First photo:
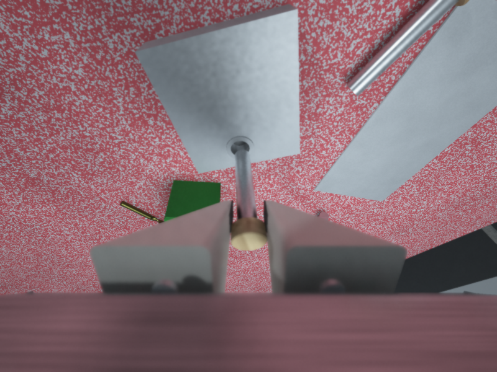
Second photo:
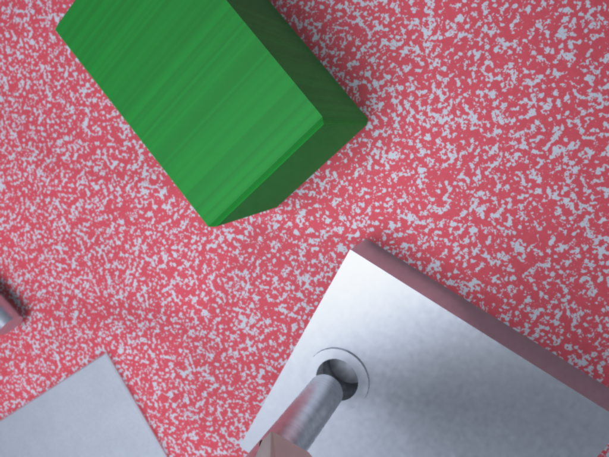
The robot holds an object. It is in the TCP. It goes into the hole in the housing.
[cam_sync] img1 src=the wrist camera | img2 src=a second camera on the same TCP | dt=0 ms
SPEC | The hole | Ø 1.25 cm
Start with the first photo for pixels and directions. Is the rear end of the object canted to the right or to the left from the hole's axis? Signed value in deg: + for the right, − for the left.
0
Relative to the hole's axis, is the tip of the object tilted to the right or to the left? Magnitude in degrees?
0 deg
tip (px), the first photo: [242, 155]
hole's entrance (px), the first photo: [240, 148]
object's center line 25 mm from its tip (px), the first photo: [244, 184]
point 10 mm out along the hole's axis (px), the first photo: [240, 158]
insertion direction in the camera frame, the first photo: [-0.07, -0.73, 0.68]
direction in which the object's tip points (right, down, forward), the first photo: [-0.07, -0.73, 0.68]
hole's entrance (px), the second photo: [336, 379]
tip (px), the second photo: [325, 391]
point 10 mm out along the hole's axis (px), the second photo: [325, 394]
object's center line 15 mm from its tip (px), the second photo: [306, 416]
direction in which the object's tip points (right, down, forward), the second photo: [0.35, -0.16, 0.92]
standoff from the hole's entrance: 7.0 mm
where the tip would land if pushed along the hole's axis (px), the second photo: [333, 381]
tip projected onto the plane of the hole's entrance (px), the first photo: [241, 149]
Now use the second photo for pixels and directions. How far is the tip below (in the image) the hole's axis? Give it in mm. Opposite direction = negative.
+0.5
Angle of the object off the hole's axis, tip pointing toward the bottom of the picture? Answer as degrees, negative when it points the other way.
0
